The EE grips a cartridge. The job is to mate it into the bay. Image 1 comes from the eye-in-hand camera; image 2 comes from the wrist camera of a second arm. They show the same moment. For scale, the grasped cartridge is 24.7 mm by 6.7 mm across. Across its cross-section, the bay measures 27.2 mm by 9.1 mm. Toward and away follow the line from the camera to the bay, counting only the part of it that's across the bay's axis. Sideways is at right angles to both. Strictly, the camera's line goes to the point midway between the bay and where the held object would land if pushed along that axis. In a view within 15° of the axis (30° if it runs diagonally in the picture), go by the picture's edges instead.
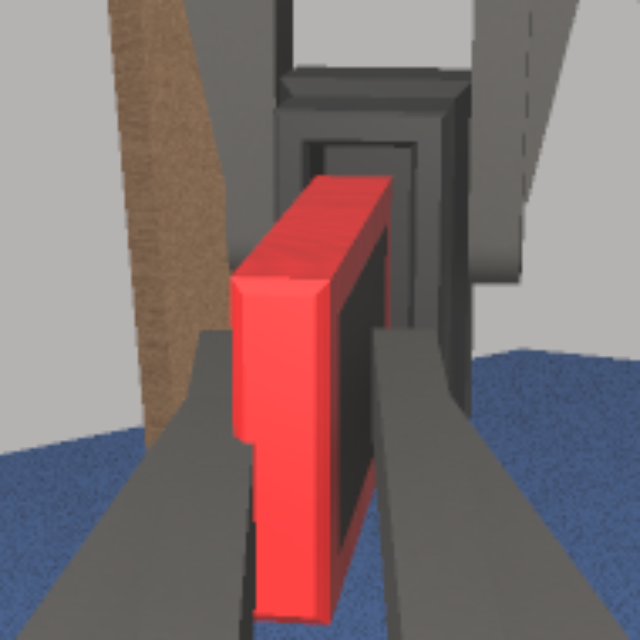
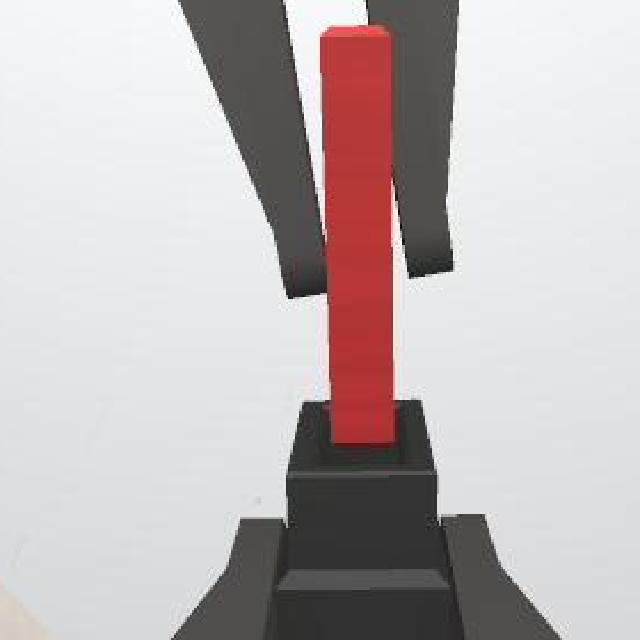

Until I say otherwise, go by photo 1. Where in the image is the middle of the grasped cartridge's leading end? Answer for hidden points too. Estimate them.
(354, 309)
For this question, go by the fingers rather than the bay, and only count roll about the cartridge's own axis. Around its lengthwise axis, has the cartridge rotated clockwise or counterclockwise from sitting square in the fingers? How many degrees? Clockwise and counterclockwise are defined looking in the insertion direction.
0°
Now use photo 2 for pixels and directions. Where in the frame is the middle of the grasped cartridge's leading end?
(363, 423)
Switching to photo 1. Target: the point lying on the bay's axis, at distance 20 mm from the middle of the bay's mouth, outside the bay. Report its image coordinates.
(325, 356)
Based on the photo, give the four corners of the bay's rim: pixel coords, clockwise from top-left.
(308, 146), (410, 148), (405, 440), (309, 435)
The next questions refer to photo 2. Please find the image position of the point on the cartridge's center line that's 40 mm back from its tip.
(355, 48)
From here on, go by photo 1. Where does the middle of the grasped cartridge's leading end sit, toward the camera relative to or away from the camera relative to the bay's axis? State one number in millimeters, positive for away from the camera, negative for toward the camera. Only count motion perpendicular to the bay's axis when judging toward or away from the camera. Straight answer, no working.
1.1
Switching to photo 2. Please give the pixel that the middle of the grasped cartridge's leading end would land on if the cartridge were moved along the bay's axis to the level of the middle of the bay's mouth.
(363, 429)
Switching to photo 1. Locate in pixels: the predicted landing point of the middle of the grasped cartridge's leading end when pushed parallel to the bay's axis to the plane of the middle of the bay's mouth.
(355, 308)
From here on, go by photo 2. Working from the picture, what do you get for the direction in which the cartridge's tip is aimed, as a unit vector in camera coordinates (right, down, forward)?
[0.02, 0.94, 0.34]
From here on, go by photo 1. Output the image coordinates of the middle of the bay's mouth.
(358, 296)
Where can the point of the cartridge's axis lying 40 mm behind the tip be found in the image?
(282, 454)
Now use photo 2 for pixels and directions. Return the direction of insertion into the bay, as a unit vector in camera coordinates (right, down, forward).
[0.02, 0.94, 0.34]
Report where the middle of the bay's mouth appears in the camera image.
(361, 431)
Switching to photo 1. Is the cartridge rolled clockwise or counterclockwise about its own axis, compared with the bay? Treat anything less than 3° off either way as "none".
none
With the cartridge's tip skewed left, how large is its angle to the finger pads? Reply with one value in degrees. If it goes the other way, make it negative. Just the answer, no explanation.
-8
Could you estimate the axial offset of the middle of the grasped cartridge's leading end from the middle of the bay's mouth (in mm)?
0.6 mm
